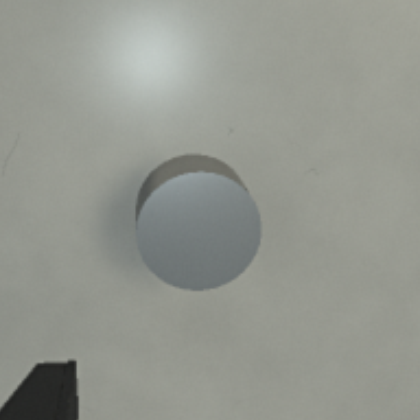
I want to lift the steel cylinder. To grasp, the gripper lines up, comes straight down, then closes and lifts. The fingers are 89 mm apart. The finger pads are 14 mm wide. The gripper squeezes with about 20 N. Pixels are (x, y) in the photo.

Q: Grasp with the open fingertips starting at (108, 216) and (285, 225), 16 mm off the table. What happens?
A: It's held firmly, and lifts cleanly.
